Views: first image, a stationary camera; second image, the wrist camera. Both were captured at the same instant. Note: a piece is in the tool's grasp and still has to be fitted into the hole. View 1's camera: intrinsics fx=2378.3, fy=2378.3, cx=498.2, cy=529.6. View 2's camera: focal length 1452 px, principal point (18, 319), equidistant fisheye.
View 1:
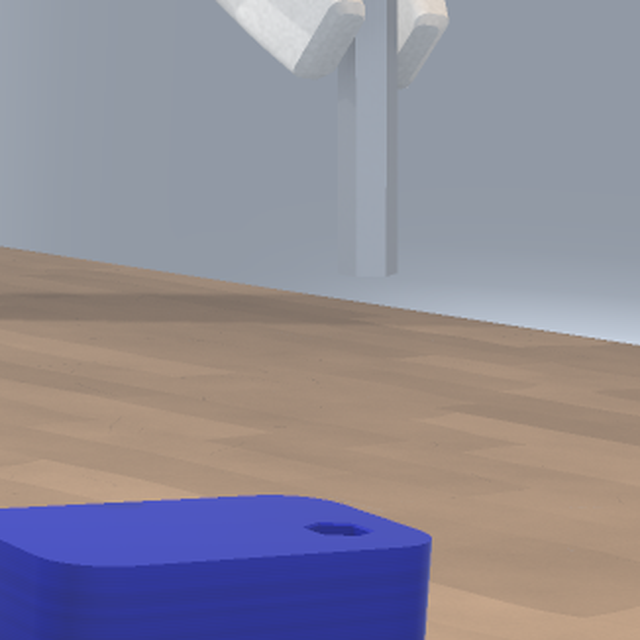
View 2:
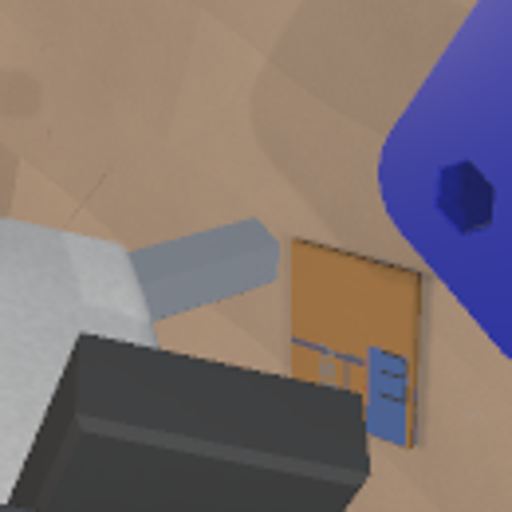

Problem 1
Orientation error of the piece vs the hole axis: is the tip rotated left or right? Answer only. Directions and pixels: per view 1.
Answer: Right
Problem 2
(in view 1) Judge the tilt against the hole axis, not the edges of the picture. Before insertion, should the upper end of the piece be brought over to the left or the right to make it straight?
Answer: right
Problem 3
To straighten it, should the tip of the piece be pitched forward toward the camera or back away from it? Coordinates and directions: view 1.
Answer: The tip should be pitched forward toward the camera.
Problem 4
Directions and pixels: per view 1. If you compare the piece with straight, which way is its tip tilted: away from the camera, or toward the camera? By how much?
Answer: Away from the camera, 2 degrees
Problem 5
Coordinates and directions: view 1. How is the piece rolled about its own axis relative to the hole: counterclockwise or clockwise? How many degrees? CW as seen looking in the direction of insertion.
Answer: 4° counterclockwise
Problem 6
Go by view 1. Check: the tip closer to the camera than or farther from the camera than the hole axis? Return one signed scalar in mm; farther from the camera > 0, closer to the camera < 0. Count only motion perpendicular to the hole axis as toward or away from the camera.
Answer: -2.2
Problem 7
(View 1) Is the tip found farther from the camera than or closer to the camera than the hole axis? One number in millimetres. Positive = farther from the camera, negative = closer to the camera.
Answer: -2.2
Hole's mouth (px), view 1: (338, 529)
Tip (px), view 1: (367, 273)
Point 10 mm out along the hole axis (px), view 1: (343, 460)
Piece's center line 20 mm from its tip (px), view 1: (367, 128)
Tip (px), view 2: (253, 253)
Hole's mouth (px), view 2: (464, 198)
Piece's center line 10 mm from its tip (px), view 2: (191, 272)
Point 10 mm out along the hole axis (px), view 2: (417, 215)
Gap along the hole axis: 36.8 mm
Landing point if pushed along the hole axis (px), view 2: (448, 183)
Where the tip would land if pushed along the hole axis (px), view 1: (351, 532)
